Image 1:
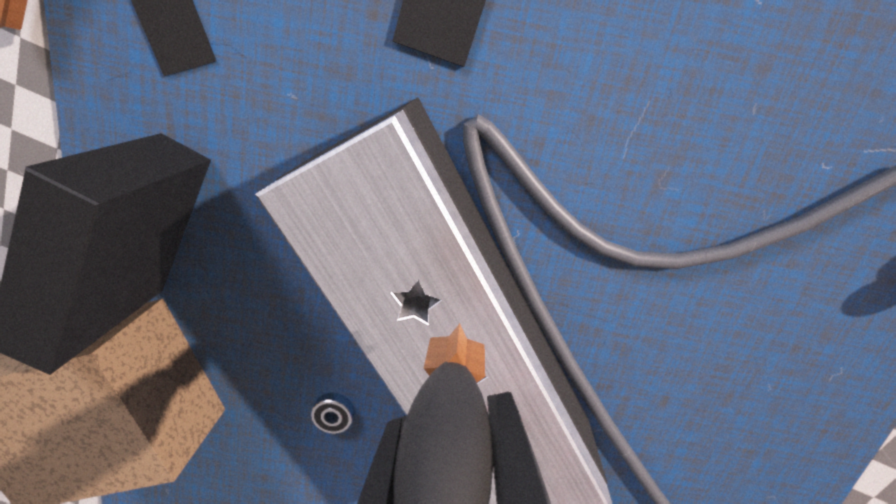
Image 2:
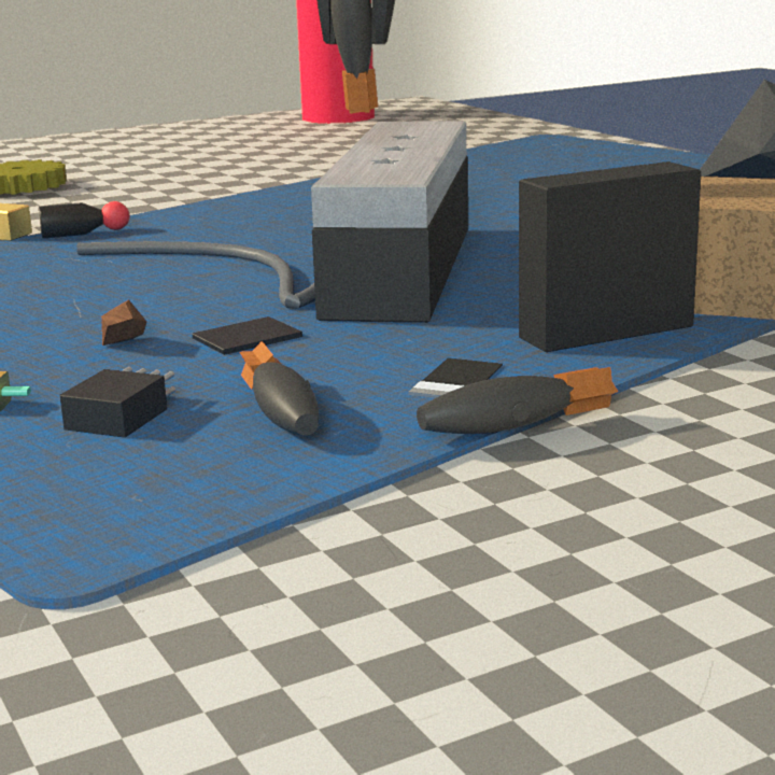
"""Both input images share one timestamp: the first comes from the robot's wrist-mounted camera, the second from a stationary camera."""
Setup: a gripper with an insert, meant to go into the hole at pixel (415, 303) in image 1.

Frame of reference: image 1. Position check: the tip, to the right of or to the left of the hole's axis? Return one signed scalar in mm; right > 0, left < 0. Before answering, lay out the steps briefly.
Tip at (456, 348), hole at (415, 303)
Gap along the axis ≈ 18.8 mm
Pushed straight in, it lands at (459, 309)
Its miss has a component of 44.0 px right
Scale that way ≈ 3.68 px/mm
Offset = 44.0 / 3.68 = 12.0 mm
So: 12.0
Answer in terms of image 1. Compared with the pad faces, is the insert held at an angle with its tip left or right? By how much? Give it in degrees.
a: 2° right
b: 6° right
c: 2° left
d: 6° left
c
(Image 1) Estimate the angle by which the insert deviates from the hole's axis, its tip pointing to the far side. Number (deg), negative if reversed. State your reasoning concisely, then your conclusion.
If it were straight, the insert would be seen about 33° from end-on
It's seen about 27° from end-on
Its back end leans 33 - 27 = 6° to the near side, so its tip points to the far side
So: 6
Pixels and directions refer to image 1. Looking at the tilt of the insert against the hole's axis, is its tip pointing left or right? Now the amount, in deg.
1° right
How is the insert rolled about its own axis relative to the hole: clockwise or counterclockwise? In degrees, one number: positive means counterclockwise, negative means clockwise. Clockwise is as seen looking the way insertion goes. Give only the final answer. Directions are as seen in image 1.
2
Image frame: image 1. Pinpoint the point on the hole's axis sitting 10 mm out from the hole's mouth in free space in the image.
(410, 322)
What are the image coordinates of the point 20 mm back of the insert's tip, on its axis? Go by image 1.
(451, 394)
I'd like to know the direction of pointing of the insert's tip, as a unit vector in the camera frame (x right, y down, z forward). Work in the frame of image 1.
[0.06, -0.27, 0.96]
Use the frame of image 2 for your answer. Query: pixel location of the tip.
(361, 109)
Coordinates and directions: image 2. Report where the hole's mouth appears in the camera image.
(385, 161)
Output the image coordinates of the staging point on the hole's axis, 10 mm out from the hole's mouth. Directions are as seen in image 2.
(384, 135)
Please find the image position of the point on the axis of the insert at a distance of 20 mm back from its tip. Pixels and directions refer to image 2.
(356, 57)
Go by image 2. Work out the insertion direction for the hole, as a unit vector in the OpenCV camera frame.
[0.03, 0.94, 0.34]
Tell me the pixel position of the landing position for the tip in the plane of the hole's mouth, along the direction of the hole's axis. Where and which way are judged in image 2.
(363, 158)
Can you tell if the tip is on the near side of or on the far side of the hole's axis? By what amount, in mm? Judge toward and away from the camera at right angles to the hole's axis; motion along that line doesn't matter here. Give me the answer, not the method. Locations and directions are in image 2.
8.4 mm to the far side
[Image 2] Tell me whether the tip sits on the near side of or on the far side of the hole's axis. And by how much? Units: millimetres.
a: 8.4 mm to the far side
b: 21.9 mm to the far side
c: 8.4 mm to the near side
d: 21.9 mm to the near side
a
